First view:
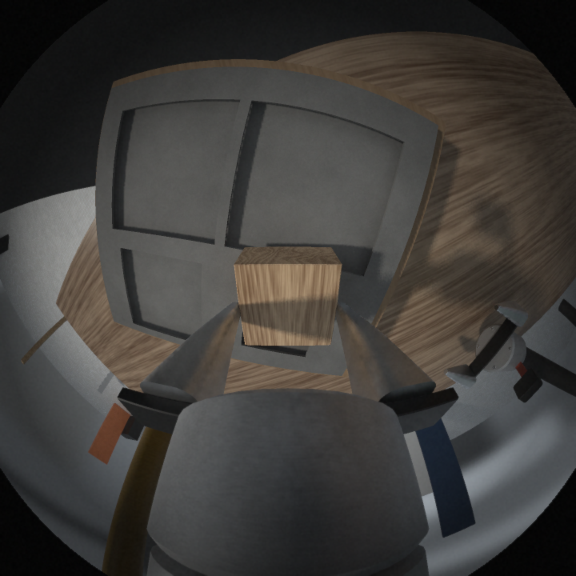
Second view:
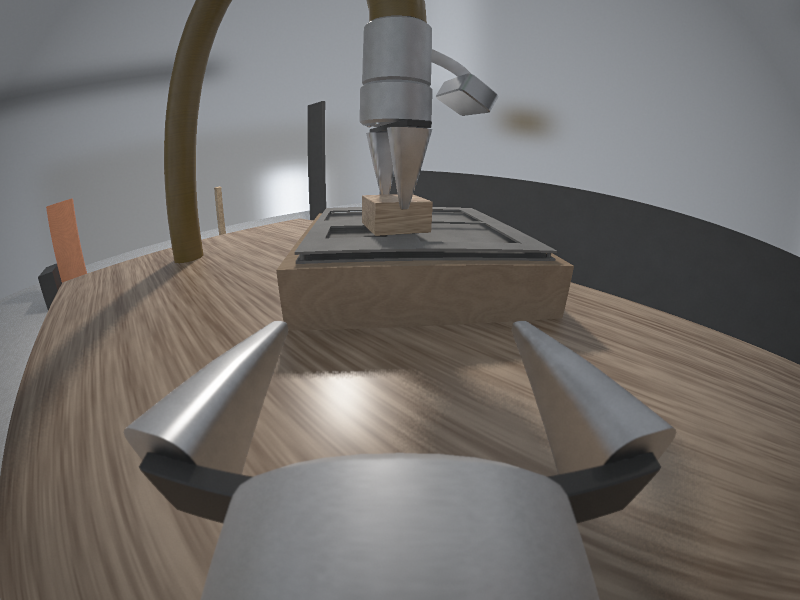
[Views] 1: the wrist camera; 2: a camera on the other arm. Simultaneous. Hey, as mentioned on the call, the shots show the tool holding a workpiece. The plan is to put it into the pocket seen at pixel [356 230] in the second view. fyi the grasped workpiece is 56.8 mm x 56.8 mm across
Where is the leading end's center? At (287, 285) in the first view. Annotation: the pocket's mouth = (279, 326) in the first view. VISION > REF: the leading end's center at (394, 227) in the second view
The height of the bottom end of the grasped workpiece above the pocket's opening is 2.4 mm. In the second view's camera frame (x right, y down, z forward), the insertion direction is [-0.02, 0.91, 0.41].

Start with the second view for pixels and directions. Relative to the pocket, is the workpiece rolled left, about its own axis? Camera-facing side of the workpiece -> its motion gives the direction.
No
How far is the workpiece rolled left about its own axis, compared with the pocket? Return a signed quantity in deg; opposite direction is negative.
-12
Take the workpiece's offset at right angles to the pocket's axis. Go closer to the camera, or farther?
Closer.
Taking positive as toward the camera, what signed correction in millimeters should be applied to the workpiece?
+3.2 mm
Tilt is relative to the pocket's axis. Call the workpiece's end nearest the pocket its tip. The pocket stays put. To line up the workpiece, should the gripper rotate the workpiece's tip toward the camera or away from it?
Rotate the tip 2° toward the camera.
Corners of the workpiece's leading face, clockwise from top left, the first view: (244, 247), (331, 247), (324, 317), (251, 317)
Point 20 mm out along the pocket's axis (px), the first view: (277, 343)
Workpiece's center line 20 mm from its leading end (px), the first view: (287, 300)
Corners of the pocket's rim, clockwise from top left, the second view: (330, 226), (383, 224), (387, 236), (324, 238)
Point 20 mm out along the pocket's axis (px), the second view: (356, 211)
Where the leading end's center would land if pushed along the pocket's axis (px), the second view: (394, 229)
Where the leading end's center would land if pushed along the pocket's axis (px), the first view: (288, 283)
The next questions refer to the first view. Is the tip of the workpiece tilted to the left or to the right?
The tip is tilted to the left.
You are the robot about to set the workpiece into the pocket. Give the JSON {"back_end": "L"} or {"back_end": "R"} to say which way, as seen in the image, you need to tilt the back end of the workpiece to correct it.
{"back_end": "L"}
